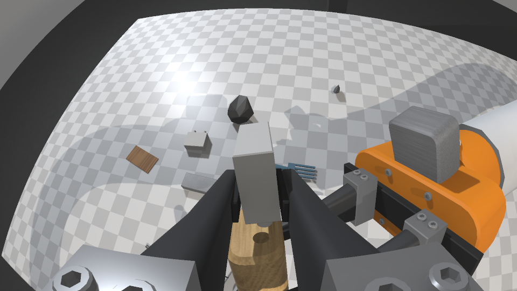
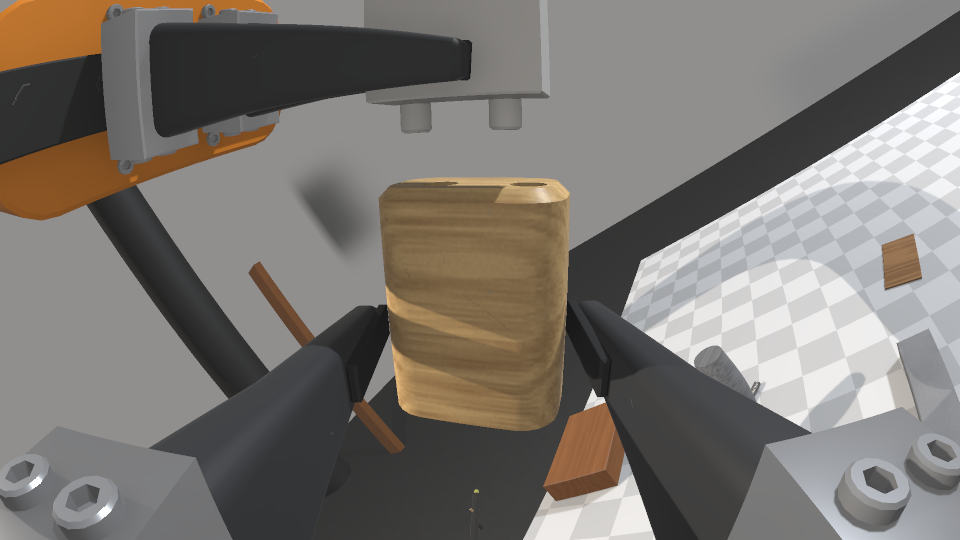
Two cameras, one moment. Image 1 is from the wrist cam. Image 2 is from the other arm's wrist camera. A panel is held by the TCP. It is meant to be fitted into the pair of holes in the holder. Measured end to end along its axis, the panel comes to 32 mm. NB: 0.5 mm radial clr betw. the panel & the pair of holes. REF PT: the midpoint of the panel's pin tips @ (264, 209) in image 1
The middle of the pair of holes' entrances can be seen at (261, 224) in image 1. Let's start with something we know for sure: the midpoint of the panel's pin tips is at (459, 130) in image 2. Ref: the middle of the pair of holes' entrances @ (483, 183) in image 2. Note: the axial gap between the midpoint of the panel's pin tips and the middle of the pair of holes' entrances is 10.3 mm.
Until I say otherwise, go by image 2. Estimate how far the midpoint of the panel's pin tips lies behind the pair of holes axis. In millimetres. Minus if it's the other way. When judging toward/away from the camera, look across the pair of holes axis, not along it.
-1.4
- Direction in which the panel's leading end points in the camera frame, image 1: [0.13, 0.93, 0.35]
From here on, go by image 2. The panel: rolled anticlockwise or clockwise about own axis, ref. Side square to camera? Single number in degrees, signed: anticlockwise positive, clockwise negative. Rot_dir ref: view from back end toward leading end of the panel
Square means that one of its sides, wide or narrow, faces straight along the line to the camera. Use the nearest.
-17.5
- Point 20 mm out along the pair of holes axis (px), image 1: (254, 185)
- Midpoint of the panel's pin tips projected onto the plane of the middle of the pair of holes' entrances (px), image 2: (461, 185)
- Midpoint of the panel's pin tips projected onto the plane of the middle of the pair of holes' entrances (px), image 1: (267, 228)
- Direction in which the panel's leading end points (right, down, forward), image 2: [0.02, 0.95, 0.30]
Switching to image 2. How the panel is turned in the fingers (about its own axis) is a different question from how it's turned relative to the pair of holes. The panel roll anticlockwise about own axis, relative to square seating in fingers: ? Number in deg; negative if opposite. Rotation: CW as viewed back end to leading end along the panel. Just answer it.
0.4
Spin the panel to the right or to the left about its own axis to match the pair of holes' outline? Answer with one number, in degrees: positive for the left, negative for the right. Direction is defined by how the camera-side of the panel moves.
0.0
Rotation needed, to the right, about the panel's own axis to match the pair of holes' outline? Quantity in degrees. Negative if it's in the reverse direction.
0.0
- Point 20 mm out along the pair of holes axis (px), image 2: (481, 80)
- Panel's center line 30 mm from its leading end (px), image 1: (254, 140)
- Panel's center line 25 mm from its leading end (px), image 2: (456, 3)
